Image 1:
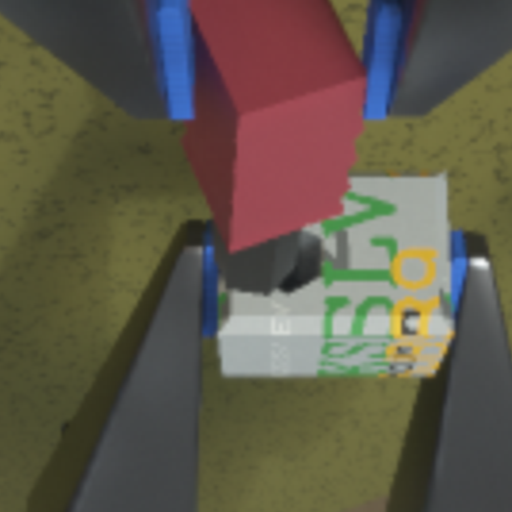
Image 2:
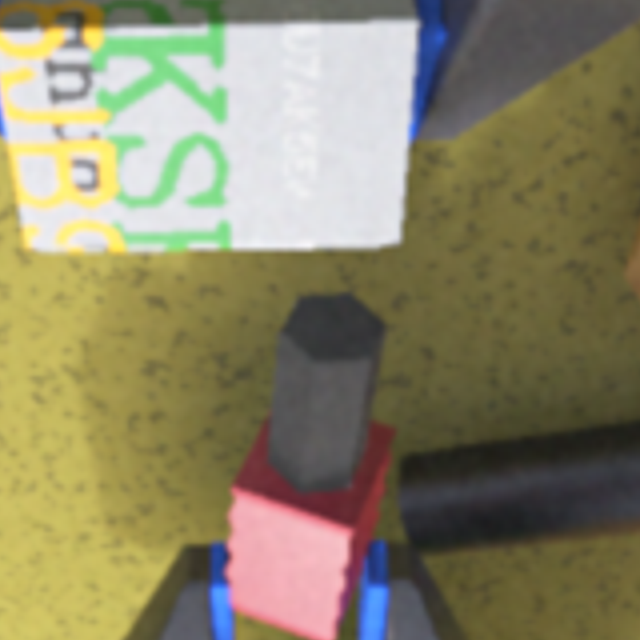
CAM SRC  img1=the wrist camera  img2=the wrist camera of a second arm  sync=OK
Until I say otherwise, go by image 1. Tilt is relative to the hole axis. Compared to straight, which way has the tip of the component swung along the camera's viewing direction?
Toward the camera

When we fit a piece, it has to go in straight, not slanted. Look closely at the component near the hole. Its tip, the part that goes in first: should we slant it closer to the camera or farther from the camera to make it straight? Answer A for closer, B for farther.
B

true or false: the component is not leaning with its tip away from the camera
true

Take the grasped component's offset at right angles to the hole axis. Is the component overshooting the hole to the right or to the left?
left

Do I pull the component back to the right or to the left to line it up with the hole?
right

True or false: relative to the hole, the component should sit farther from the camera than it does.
True

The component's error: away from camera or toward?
Toward the camera.

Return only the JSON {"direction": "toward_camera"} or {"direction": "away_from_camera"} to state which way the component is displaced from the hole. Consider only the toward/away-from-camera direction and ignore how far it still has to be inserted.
{"direction": "toward_camera"}

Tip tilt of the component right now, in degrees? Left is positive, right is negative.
+3.1°

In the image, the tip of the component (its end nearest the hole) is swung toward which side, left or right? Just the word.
left

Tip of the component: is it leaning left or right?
Left.

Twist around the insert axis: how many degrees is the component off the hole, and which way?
21.9°, counterclockwise

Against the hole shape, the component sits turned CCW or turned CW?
CCW
